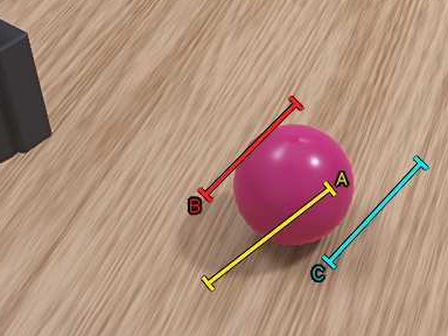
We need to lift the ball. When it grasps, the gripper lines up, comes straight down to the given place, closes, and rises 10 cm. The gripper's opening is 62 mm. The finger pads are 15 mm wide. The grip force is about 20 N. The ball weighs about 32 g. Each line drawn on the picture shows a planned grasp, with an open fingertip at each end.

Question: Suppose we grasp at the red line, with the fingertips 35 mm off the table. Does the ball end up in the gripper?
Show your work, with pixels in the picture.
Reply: Open fingertips: (205, 194) and (296, 103)
Way in: clear.
The fingers overlap it by 9 mm from their tips.
They meet a corner or a slope.
That's too steep for friction to hold.
Answer: No
